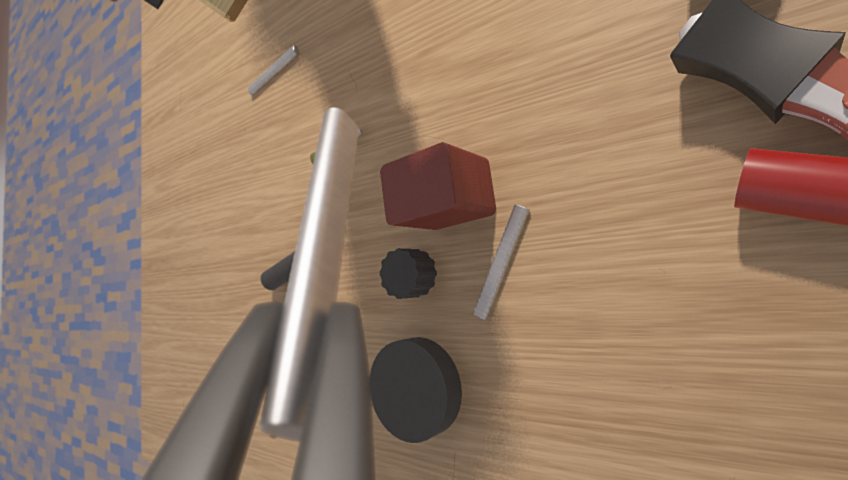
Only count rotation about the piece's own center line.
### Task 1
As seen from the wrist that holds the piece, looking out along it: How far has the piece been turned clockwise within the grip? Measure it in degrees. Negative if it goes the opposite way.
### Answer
-31.7

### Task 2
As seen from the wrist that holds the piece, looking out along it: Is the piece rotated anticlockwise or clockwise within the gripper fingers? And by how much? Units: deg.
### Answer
Anticlockwise, 31.7°

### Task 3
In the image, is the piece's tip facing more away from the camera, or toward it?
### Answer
Away

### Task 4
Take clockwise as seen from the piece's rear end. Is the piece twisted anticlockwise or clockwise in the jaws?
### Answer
Anticlockwise

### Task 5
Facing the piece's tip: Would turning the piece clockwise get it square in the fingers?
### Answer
No
